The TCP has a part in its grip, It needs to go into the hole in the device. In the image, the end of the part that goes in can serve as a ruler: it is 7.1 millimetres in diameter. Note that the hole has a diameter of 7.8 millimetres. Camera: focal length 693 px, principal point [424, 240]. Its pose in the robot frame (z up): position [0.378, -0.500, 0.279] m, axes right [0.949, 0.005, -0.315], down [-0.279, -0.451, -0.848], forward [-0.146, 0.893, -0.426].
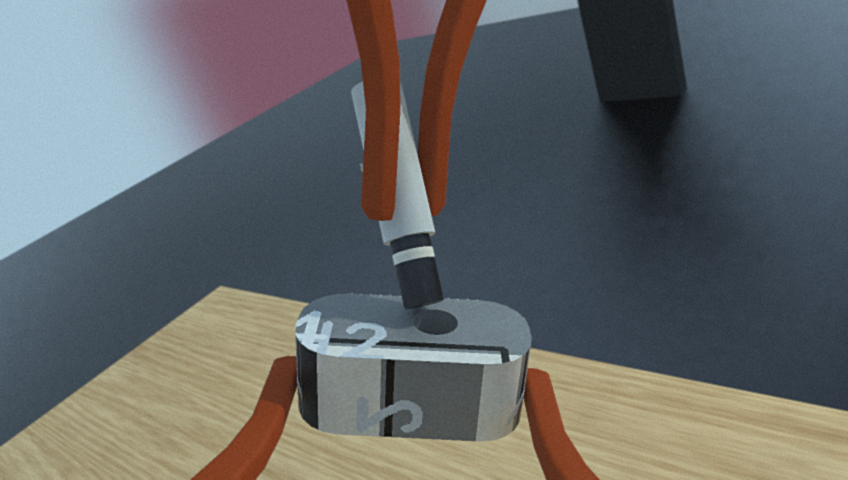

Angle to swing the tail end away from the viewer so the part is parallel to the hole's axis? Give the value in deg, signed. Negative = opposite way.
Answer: -36
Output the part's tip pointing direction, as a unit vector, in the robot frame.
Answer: [-0.04, -0.57, -0.82]
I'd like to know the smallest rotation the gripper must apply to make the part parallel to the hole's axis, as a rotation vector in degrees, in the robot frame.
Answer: [33, 16, -13]
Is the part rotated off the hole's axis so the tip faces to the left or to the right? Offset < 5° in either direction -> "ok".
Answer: right
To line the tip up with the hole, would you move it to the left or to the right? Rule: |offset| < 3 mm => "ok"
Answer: ok
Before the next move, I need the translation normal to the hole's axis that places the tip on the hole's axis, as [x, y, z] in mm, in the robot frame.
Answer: [1.9, -1.7, -0.7]
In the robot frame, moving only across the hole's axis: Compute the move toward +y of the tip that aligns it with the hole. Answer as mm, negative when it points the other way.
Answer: -1.7
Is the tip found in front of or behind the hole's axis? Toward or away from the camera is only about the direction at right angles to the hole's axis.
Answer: behind
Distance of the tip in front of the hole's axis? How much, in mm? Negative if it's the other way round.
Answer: -1.6
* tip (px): [424, 304]
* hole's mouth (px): [435, 321]
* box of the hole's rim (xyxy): [412, 309, 457, 334]
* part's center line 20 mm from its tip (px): [399, 194]
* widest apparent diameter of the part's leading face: 41 px
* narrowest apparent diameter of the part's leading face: 3 px
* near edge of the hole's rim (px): [434, 334]
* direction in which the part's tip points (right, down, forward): [0.22, 0.96, -0.16]
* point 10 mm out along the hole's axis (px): [438, 270]
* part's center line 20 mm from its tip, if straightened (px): [430, 198]
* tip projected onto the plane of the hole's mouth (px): [423, 315]
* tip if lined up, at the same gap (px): [435, 310]
